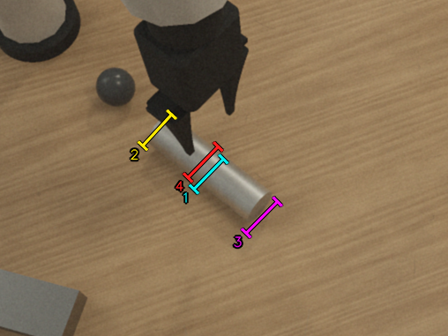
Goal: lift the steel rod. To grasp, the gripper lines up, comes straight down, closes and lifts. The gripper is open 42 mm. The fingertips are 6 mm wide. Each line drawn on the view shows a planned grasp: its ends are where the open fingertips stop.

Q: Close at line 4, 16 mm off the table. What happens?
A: It's held firmly, and lifts cleanly.
